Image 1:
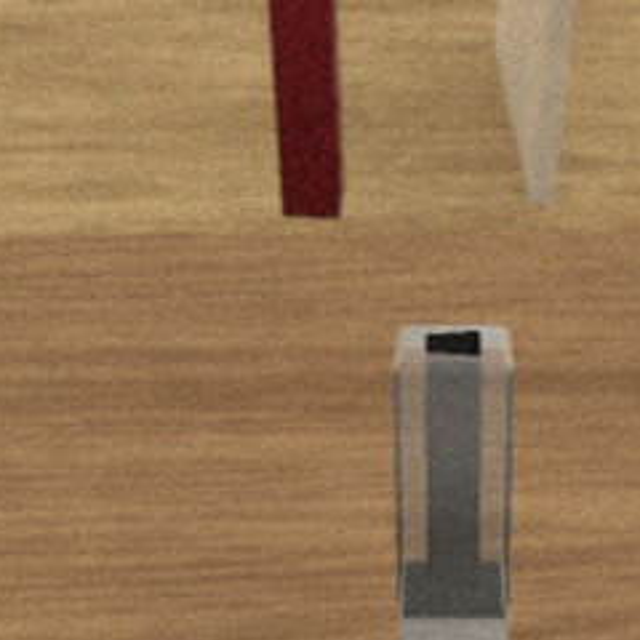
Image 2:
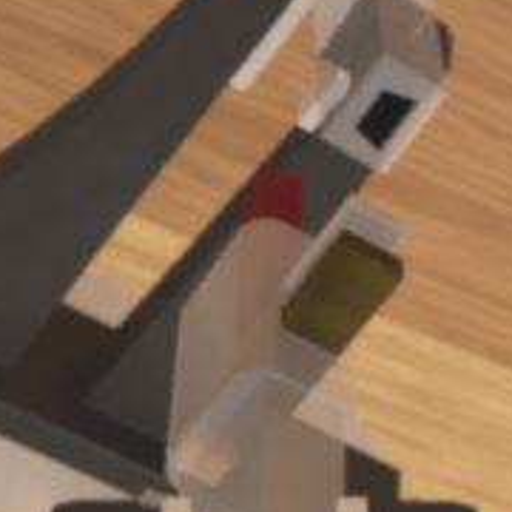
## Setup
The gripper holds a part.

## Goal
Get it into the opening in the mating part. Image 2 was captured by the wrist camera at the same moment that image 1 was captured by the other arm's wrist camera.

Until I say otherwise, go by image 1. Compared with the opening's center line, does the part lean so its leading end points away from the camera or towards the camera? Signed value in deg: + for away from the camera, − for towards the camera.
+2

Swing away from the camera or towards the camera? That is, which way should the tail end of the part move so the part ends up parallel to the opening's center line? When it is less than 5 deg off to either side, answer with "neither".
neither

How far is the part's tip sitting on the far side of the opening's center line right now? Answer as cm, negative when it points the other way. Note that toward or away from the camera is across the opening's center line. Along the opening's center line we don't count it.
-0.57

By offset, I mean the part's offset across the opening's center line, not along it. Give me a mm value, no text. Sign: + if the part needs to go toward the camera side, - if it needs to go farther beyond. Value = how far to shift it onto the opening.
-5.7

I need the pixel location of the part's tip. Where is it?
(313,208)

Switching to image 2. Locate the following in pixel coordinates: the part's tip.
(269,191)

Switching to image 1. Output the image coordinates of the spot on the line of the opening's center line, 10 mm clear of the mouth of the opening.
(453,126)

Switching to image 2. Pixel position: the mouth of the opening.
(383,117)

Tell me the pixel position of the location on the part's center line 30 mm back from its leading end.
(258,482)

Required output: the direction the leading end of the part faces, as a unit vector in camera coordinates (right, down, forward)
[0.03, -0.72, 0.70]

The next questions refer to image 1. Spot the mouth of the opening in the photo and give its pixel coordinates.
(453,343)

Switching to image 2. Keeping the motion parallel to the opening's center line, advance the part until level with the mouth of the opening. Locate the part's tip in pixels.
(269,138)

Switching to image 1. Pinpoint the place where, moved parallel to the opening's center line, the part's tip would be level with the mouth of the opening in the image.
(321,376)

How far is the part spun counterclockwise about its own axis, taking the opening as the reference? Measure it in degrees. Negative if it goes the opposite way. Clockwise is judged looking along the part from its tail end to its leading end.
+1

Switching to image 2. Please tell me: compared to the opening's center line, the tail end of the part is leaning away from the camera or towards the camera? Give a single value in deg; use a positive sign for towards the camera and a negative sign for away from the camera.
-2

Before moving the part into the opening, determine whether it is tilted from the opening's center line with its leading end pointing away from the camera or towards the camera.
towards

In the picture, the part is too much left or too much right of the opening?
Too much left

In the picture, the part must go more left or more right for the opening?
More right
